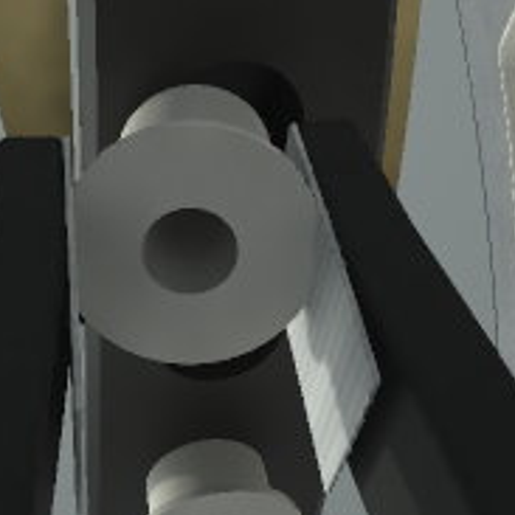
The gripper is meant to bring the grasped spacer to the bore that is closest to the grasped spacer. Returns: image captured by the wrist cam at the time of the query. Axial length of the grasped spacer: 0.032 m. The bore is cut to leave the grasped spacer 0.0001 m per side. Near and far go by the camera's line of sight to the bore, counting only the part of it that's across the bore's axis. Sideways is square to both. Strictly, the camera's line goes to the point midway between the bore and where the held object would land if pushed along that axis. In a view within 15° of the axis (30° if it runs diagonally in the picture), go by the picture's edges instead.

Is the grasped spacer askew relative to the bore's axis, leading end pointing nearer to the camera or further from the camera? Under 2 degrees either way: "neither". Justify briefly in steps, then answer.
Leading end at (194, 159)
30 mm back along its center line: (190, 245)
If it were straight, that would be at (232, 272)
The difference has a component of 37.2 px nearer to the camera
At about 6.84 px/mm, that's 37.2 / 6.84 = 5.4 mm
Its tail end leans asin(5.4 / 30) = 10° that way, so its leading end points further from the camera
Answer: Further
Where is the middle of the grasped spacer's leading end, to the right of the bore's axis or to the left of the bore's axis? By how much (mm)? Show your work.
Leading end at (194, 159), bore at (231, 130)
Gap along the axis ≈ 4.5 mm
Pushed straight in, it lands at (189, 145)
Its miss has a component of 44.4 px to the left
Scale that way ≈ 6.6 px/mm
Offset = 44.4 / 6.6 = 6.7 mm
Answer: 6.7 mm left
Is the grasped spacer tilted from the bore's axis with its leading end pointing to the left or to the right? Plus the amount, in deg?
6 degrees right
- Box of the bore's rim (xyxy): [157, 60, 304, 196]
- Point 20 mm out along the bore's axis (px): (260, 194)
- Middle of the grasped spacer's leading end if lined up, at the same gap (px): (237, 143)
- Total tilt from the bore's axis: 12 degrees
